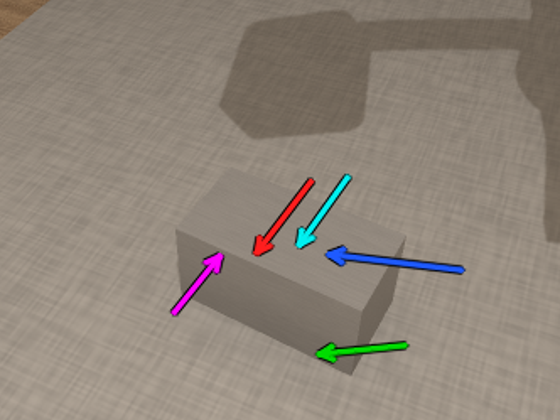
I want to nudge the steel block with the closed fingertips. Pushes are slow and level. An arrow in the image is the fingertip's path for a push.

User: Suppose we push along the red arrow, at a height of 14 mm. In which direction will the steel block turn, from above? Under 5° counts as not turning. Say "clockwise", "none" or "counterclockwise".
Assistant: counterclockwise

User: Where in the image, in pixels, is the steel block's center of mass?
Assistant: (287, 266)
